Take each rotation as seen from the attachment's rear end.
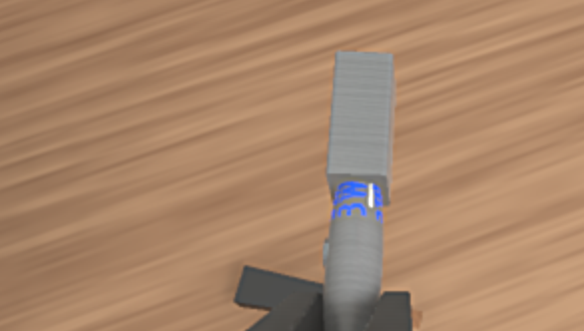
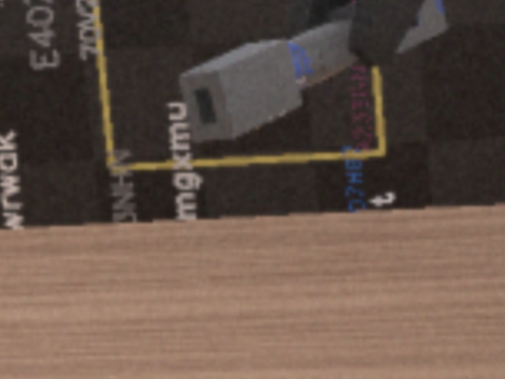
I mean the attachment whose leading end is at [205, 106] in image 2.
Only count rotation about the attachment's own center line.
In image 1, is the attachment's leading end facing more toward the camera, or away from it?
away
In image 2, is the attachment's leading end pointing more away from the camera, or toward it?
toward
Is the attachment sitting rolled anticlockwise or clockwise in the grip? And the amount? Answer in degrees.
clockwise, 6°
